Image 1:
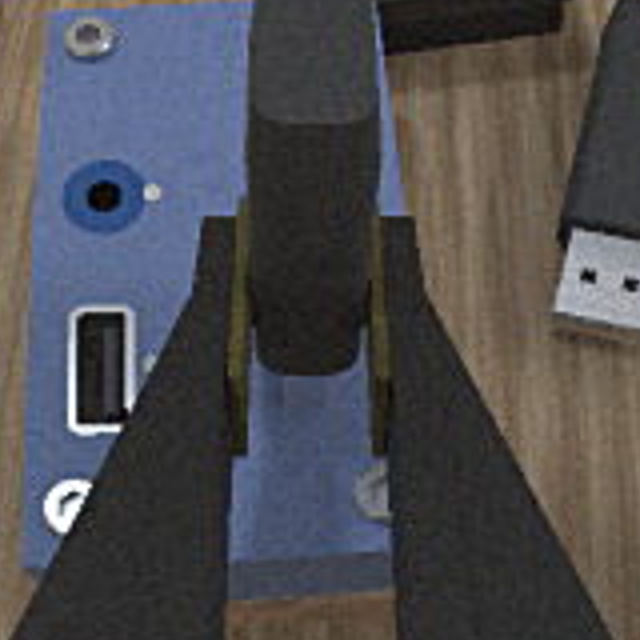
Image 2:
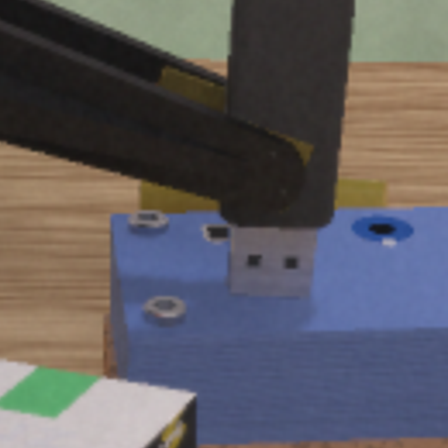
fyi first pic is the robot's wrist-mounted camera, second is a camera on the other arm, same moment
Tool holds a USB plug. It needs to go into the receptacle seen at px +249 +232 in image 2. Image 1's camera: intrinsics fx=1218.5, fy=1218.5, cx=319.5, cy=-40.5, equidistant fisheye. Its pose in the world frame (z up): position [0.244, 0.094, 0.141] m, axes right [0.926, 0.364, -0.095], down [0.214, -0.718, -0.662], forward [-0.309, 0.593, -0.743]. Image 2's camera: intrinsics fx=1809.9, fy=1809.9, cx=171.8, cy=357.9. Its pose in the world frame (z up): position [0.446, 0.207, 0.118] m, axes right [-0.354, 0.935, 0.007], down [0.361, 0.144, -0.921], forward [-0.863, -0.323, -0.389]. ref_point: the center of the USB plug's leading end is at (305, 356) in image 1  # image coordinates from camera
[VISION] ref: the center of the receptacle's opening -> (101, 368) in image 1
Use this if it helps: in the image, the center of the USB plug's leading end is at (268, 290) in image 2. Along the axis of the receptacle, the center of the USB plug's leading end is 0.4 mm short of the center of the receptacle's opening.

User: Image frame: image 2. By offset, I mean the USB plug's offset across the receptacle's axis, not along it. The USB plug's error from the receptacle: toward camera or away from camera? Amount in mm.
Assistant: Toward camera, 20.5 mm.
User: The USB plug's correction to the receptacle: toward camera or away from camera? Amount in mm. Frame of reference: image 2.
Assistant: Away from camera, 20.5 mm.
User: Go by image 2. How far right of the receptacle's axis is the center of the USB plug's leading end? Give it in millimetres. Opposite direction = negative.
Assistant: 3.2
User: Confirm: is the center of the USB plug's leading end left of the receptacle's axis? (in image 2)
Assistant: No
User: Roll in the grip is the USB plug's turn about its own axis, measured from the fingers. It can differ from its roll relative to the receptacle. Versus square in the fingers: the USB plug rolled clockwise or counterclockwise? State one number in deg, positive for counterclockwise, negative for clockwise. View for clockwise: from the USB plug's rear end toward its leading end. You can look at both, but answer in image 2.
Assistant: 0
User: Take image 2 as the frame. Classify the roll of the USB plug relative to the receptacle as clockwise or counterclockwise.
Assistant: Clockwise
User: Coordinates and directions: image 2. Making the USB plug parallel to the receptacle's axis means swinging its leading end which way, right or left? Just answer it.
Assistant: Right
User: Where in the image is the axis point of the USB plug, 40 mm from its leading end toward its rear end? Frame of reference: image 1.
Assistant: (312, 123)
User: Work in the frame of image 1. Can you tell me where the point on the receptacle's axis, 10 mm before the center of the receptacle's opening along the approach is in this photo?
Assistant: (85, 327)
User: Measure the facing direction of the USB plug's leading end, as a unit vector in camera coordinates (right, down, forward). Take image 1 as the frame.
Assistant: [-0.02, 0.70, 0.72]
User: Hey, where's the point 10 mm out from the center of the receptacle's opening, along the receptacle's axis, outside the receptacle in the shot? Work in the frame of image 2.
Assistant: (251, 171)
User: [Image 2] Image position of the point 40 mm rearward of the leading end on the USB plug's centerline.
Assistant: (291, 22)
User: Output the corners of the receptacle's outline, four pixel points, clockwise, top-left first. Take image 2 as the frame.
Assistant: (206, 226), (288, 224), (293, 238), (210, 240)
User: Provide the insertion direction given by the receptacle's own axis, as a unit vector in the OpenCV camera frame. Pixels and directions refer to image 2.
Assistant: [-0.02, 0.88, 0.48]
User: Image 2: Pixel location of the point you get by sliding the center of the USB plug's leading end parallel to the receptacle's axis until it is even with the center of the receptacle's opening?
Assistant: (268, 292)
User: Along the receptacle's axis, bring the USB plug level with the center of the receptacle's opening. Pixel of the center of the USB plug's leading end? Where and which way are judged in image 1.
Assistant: (305, 357)
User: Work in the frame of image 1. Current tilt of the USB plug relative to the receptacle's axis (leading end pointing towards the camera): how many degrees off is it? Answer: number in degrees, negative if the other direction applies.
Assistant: 2
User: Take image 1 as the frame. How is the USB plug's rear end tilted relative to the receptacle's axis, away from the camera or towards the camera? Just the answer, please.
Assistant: Away
